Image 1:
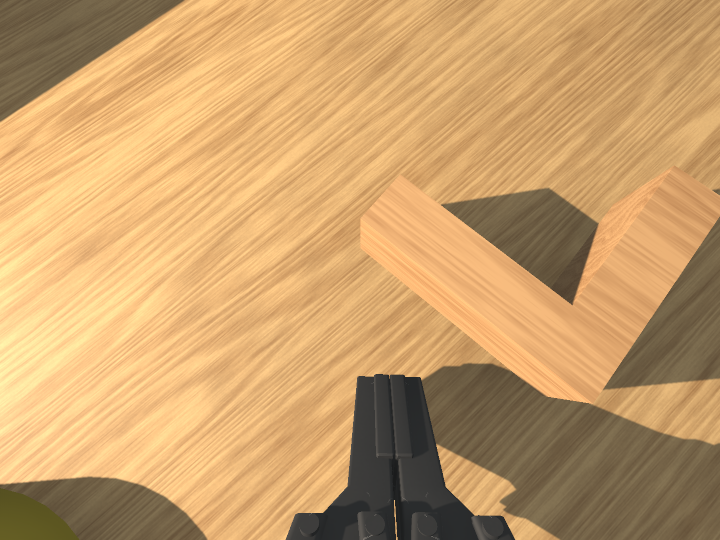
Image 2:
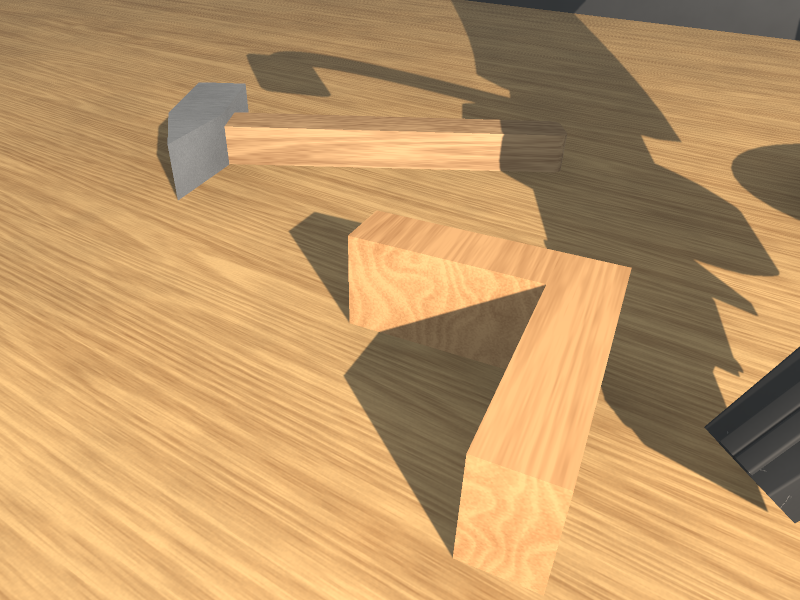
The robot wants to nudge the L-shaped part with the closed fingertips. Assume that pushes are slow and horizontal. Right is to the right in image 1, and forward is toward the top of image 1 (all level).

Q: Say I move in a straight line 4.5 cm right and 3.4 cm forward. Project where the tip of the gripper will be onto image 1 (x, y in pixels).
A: (508, 299)

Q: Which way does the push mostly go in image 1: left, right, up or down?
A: right

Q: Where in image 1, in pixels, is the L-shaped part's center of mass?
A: (535, 280)

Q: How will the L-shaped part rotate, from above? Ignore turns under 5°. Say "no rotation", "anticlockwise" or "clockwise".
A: no rotation

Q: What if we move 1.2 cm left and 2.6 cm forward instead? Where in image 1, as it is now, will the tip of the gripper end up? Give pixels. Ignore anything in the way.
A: (352, 322)

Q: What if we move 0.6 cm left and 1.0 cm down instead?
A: (368, 394)
